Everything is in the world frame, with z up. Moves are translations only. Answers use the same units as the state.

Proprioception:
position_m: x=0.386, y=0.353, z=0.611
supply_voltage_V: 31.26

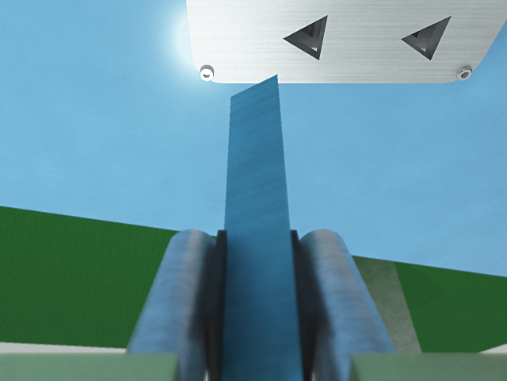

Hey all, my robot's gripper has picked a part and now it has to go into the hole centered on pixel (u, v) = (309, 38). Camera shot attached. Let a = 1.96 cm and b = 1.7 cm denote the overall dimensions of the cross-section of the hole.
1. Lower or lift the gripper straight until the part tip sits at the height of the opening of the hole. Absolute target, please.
x=0.386, y=0.353, z=0.569
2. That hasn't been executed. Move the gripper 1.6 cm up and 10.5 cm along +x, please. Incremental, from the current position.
x=0.105, y=0.000, z=0.016
